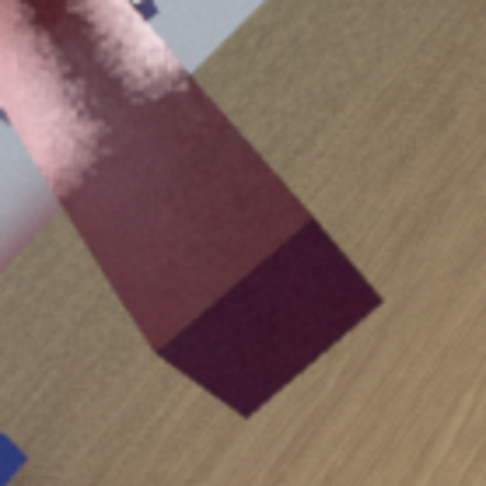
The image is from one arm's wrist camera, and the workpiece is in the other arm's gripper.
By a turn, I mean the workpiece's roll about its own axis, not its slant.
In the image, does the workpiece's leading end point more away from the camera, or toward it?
Toward
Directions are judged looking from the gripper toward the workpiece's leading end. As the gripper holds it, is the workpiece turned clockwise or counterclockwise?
Clockwise
